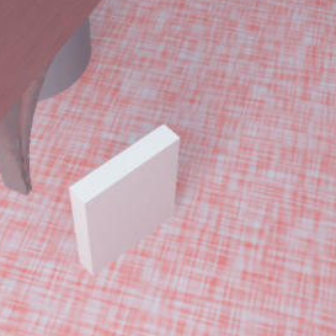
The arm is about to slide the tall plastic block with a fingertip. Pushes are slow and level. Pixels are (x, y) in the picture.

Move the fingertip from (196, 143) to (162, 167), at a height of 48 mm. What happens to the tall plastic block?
It slides along with almost no turn.
